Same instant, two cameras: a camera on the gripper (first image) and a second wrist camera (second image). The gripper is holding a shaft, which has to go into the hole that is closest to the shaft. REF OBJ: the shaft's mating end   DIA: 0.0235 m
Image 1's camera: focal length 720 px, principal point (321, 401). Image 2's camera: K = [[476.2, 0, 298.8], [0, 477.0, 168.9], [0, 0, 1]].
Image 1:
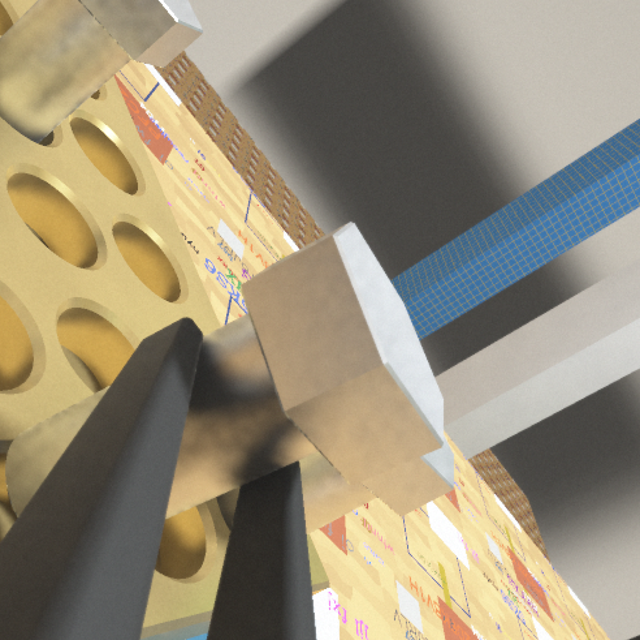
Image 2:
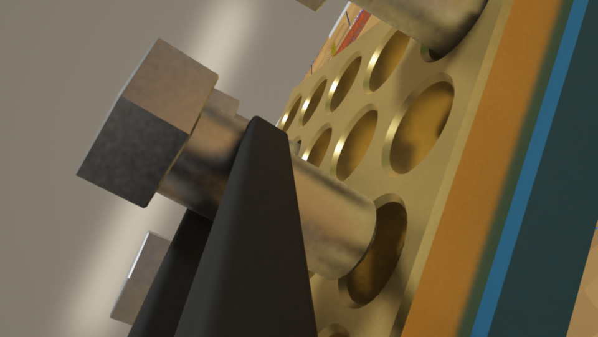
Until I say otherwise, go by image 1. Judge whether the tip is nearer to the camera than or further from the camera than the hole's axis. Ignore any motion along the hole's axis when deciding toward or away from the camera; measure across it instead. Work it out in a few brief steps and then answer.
Image 1: tip at (51, 494), hole at (38, 520)
Image 2: tip at (352, 240), hole at (369, 248)
Let g be the gap along the axis, d the offset away from image 1's camera, and s the offset downward in image 1
s ≈ -2.4 mm
In image 1 it looks 4.0 mm out along the axis: 0.74 g + 0.67 d + 0.01 s = 4.0
In image 2 it looks -0.1 mm across the axis (down is positive): -0.87 d - 0.5 s = -0.1
Solving: g = 4.1 mm, d = 1.5 mm
Answer: further
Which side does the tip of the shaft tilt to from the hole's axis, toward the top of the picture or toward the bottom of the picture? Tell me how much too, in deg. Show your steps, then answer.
Tip at (51, 494)
50 mm back along its center line: (303, 372)
If it were straight, that would be at (282, 343)
The difference has a component of 36.0 px toward the bottom of the picture
At about 6.71 px/mm, that's 36.0 / 6.71 = 5.4 mm
Its rear end leans asin(5.4 / 50) = 6° that way, so its tip points toward the top of the picture
Answer: 6 degrees up
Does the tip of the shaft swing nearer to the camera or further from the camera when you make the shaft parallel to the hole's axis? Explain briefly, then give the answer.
If it were straight, the shaft would be seen about 50° from end-on
It's seen about 52° from end-on
Its rear end leans 52 - 50 = 2° further from the camera, so its tip points nearer to the camera
Answer: further
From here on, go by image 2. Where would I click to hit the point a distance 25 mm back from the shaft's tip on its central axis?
(272, 196)
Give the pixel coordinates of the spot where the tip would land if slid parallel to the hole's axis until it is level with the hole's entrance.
(365, 246)
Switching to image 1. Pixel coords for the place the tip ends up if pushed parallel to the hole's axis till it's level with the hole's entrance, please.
(35, 505)
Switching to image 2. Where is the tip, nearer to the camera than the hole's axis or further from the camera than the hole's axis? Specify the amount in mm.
2.9 mm further
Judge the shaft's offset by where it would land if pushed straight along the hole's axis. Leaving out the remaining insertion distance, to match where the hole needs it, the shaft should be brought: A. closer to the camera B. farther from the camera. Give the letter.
A
